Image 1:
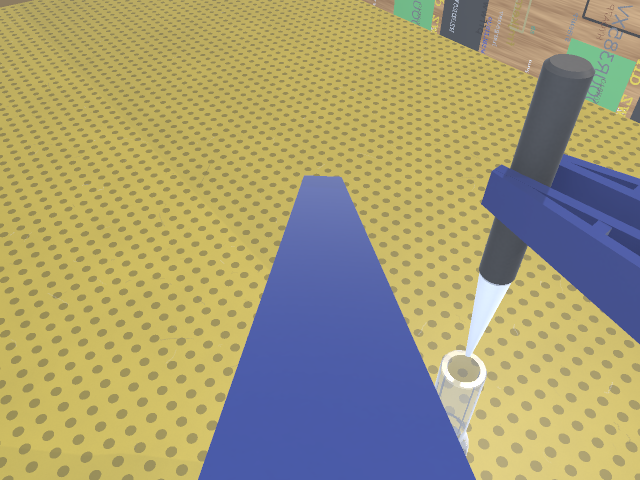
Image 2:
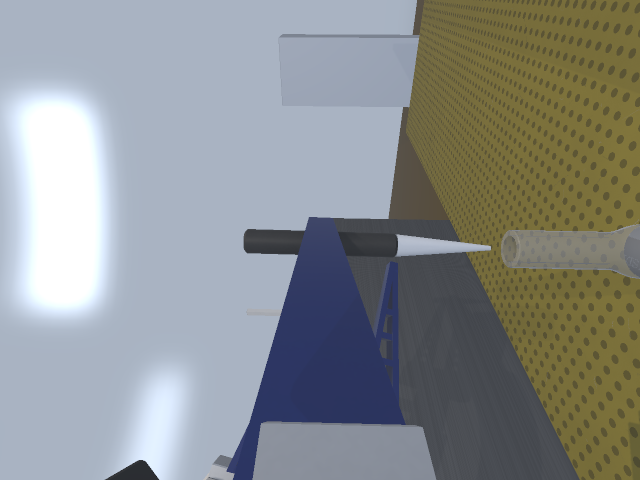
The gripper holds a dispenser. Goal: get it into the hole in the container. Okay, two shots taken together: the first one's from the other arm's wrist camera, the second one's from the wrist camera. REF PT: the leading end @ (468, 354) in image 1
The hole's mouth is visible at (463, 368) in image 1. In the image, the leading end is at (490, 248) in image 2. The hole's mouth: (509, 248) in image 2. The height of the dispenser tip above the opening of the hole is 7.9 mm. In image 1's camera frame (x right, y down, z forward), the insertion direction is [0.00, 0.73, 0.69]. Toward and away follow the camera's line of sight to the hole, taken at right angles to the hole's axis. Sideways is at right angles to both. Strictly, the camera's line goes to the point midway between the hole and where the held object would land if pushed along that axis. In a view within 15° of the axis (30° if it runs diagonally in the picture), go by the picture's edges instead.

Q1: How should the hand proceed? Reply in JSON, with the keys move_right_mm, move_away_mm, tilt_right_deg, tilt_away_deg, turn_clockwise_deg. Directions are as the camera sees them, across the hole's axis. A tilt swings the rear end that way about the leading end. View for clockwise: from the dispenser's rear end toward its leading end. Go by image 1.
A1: {"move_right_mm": 0.0, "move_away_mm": -0.1, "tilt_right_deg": -1, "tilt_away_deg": -1, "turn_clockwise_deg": 0}

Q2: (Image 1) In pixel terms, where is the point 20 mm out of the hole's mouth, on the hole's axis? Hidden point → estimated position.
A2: (475, 332)

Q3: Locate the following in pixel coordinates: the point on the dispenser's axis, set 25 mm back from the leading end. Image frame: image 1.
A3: (485, 305)

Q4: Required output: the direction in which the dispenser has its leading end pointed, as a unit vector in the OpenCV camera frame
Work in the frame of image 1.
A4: [-0.02, 0.73, 0.68]

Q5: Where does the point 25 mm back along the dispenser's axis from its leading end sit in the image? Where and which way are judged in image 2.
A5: (429, 246)

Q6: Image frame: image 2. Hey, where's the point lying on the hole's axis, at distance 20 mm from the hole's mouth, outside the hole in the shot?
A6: (460, 247)

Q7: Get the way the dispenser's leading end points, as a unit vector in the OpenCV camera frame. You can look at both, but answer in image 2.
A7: [1.00, 0.03, -0.01]

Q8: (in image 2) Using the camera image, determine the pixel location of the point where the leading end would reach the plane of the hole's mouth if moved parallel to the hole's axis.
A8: (509, 248)

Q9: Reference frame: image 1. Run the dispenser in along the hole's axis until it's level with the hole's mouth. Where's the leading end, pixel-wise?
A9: (463, 368)

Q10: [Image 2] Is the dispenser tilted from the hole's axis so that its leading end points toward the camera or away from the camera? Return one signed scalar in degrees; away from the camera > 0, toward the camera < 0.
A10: 1
